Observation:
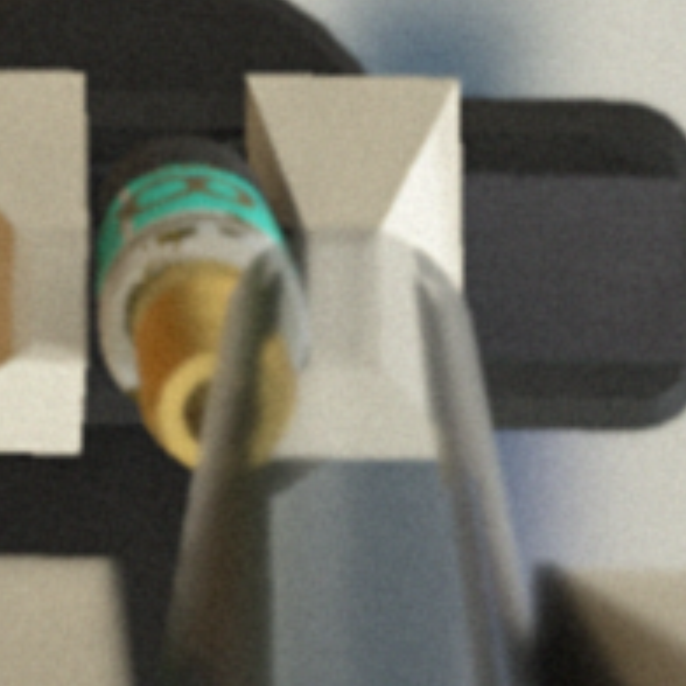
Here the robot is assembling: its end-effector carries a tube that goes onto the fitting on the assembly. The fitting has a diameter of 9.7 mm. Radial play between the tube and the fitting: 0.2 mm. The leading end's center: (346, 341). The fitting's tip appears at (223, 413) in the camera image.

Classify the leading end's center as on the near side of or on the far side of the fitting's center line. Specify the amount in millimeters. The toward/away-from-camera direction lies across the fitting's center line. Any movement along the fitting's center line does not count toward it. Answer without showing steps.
6.8 mm to the near side
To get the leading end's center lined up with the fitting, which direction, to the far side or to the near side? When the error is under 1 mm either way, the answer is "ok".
Far side
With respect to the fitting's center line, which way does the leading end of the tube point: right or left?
Right
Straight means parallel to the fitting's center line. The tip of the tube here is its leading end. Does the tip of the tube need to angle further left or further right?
Further left
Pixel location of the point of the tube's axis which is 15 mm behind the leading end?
(346, 476)
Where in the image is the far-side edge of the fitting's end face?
(242, 472)
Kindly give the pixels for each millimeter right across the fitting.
16.9
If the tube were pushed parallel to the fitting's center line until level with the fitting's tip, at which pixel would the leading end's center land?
(313, 268)
